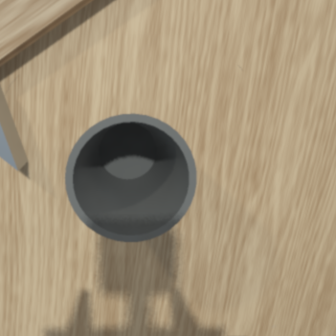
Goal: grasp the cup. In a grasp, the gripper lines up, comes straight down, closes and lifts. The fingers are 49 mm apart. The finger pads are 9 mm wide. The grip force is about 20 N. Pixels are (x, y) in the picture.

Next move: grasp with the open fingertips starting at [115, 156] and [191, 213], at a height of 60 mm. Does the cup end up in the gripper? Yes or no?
Yes
